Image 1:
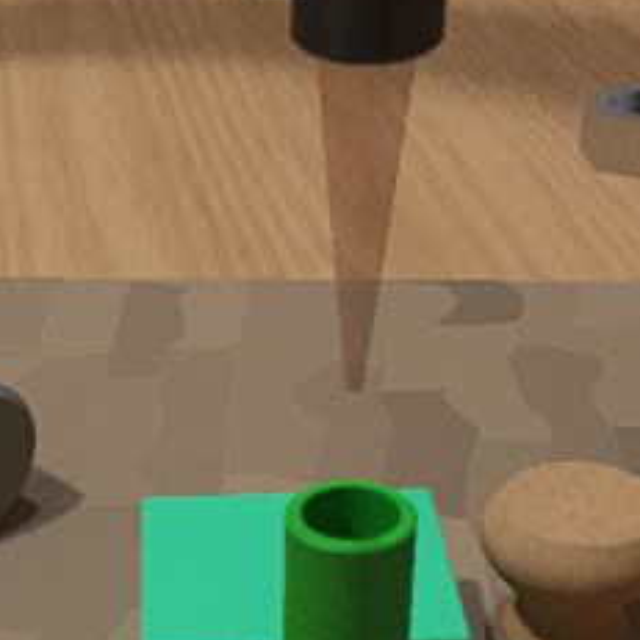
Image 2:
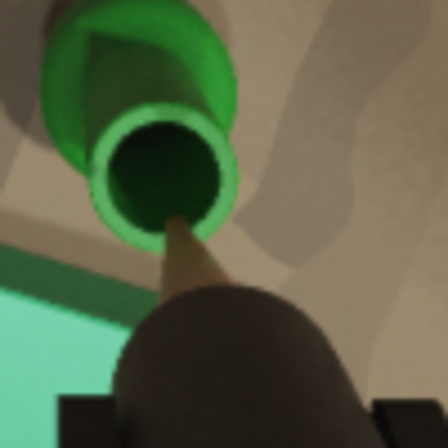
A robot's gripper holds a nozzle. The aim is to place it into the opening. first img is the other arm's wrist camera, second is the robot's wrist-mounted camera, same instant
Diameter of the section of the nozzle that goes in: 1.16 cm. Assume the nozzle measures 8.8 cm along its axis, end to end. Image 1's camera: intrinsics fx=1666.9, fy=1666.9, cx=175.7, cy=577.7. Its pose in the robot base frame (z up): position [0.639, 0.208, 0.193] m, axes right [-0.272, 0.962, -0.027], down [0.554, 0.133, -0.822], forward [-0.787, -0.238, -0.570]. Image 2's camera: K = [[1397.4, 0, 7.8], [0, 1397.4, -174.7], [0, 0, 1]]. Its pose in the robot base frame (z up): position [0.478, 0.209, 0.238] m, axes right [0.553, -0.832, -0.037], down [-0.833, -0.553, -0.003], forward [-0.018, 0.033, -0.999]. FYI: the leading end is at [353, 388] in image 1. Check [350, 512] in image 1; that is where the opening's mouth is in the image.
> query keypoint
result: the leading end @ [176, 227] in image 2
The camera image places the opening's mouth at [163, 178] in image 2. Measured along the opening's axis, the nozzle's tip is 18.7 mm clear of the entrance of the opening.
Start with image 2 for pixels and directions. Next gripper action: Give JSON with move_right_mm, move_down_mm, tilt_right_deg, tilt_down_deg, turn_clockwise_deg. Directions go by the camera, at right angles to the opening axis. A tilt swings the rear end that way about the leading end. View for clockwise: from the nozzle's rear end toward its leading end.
{"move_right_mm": 0.0, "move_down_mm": -0.6, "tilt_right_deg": 0, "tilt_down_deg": 0, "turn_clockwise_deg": 0}
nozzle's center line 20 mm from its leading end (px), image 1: [359, 243]
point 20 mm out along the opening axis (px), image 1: [356, 381]
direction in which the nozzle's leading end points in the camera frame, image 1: [0.03, 0.82, 0.57]
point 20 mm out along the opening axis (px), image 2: [177, 225]
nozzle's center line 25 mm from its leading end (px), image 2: [200, 308]
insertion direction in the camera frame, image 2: [0.04, 0.00, 1.00]
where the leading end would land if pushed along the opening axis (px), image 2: [163, 182]
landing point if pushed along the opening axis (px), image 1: [349, 510]
